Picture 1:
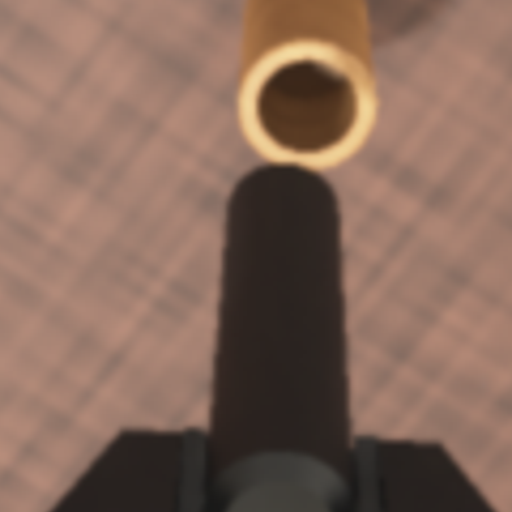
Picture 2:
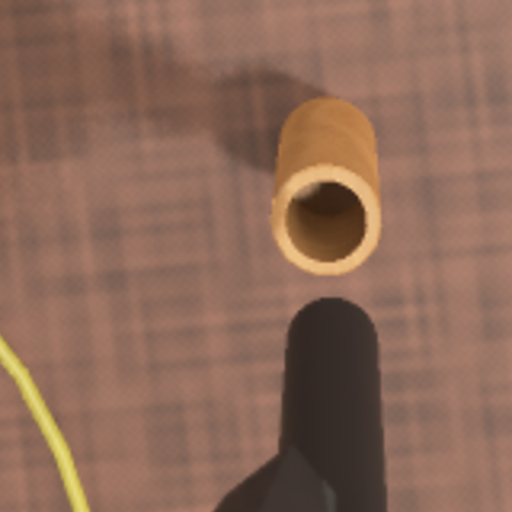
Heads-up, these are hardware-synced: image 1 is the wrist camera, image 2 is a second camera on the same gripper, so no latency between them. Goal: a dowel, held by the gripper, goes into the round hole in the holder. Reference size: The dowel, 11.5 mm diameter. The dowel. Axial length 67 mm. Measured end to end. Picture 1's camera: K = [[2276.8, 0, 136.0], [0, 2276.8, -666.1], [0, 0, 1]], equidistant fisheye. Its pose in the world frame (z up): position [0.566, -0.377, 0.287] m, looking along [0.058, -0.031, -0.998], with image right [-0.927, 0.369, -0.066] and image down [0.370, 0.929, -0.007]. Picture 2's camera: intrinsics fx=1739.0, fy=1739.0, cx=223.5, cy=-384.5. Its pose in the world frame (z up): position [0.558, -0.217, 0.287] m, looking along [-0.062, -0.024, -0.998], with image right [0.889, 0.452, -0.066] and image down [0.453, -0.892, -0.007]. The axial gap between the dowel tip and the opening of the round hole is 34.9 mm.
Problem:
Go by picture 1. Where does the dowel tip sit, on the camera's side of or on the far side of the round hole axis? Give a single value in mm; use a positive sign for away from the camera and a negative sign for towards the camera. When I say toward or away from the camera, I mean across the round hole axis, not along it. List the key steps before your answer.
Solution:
Picture 1: tip at (283, 207), round hole at (307, 106)
Picture 2: tip at (332, 337), round hole at (326, 221)
Let g be the gap along the axis, d the offset away from picture 1's camera, and s the offset to the right in picture 1
s ≈ -2.7 mm
In picture 1 it looks 10.4 mm out along the axis: 0.33 g + 0.95 d + 0.01 s = 10.4
In picture 2 it looks 13.7 mm out along the axis: 0.32 g - 0.65 d - 0.68 s = 13.7
Solving: g = 34.8 mm, d = -1.1 mm
So: -1.1
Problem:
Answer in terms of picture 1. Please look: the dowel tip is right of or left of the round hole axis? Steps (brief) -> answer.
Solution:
Tip at (283, 207), round hole at (307, 106)
Gap along the axis ≈ 34.9 mm
Pushed straight in, it lands at (284, 98)
Its miss has a component of 23.0 px left
Scale that way ≈ 8.64 px/mm
Offset = 23.0 / 8.64 = 2.7 mm
So: Left
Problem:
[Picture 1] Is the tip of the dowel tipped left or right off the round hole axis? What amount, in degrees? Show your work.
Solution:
Tip at (283, 207)
50 mm back along its center line: (279, 428)
If it were straight, that would be at (279, 428)
The difference has a component of 0.0 px left
At about 12.46 px/mm, that's 0.0 / 12.46 = 0.0 mm
Its back end leans asin(0.0 / 50) = 0° that way
So: 0°
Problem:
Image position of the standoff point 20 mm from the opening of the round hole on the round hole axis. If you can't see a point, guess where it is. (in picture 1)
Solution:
(308, 166)
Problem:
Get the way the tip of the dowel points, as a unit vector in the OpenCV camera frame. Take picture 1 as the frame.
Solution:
[0.07, 0.01, 1.00]
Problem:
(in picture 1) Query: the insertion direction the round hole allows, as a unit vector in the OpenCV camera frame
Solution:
[0.07, 0.01, 1.00]
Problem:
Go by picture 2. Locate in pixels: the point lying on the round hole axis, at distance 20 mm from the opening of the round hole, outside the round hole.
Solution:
(325, 272)
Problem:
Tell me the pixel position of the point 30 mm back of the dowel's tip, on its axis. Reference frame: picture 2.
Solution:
(331, 450)
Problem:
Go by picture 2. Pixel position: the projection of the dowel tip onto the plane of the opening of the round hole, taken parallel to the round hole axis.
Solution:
(333, 239)
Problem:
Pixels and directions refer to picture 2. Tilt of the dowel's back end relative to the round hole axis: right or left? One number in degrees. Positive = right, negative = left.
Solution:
0
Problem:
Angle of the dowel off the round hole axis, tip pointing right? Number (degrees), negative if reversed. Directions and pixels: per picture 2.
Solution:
0
